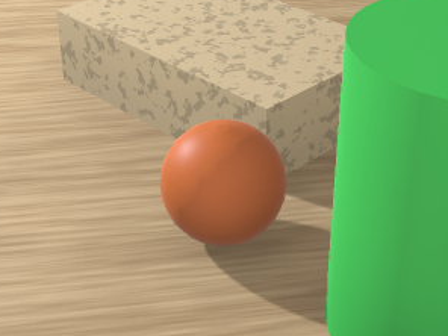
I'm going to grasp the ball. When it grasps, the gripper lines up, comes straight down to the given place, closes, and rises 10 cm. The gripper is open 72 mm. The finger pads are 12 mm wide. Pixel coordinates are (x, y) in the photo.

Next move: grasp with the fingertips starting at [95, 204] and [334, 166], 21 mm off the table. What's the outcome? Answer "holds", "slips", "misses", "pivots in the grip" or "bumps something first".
holds
